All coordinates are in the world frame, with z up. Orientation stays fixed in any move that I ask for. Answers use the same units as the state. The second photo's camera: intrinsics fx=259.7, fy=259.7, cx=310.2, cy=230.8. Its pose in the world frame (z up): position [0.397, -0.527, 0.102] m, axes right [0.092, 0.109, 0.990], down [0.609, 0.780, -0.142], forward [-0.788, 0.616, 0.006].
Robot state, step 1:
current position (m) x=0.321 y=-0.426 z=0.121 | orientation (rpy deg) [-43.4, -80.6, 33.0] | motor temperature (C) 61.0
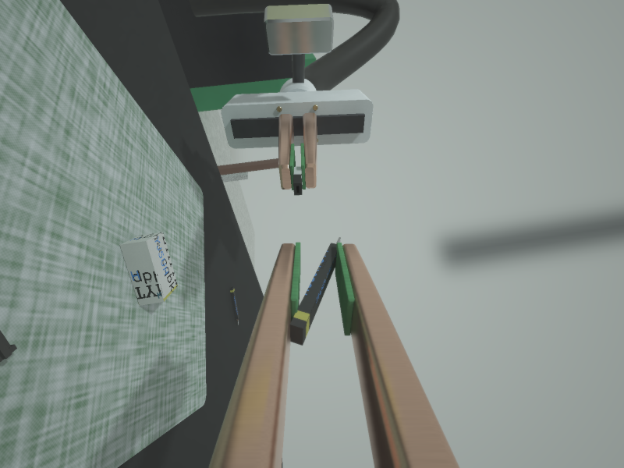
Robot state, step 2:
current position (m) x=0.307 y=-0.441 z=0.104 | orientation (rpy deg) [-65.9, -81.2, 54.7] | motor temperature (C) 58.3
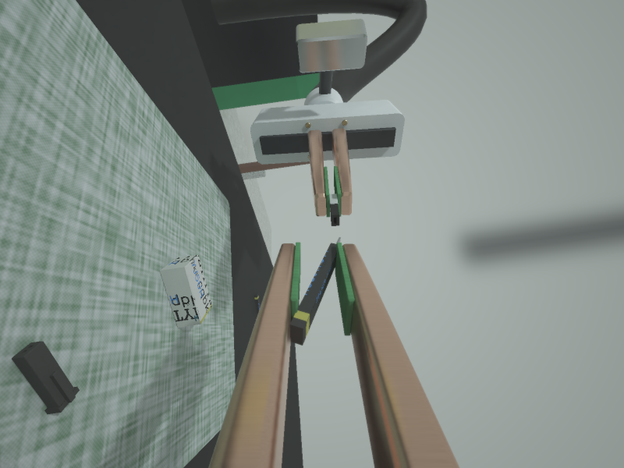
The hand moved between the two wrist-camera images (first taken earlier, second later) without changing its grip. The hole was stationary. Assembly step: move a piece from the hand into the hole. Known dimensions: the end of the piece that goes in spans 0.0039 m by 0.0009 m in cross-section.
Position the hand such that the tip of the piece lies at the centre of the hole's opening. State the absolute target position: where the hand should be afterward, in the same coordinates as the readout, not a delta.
x=0.293 y=-0.444 z=0.104

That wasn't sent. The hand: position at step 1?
x=0.321 y=-0.426 z=0.121

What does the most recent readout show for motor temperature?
58.3 C
